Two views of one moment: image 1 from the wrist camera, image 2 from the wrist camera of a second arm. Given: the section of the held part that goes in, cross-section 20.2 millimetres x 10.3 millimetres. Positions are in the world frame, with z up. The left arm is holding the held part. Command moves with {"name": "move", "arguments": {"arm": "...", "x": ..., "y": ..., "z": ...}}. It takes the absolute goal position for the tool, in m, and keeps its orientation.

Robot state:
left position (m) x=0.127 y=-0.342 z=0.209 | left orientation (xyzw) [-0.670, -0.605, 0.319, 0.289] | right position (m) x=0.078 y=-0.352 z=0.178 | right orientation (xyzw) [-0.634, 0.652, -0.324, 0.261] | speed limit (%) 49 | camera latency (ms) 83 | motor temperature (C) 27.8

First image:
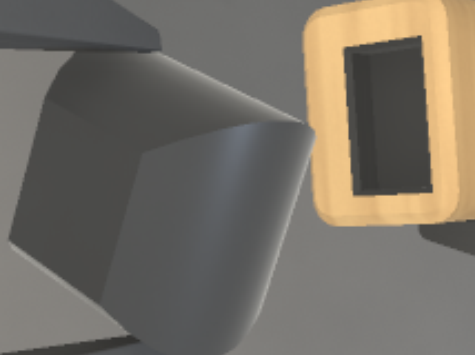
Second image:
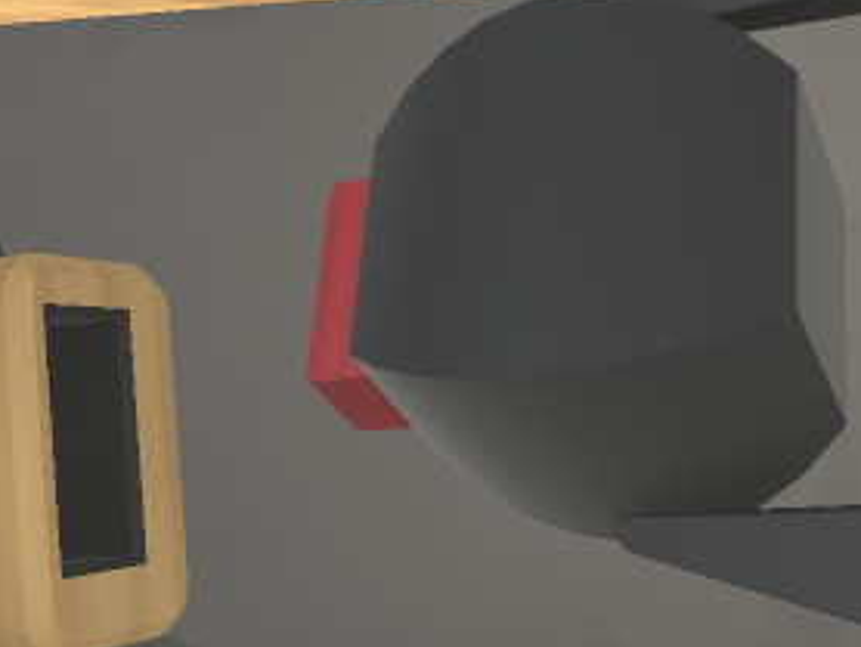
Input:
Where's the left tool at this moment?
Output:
x=0.127 y=-0.342 z=0.209
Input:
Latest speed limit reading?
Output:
49%
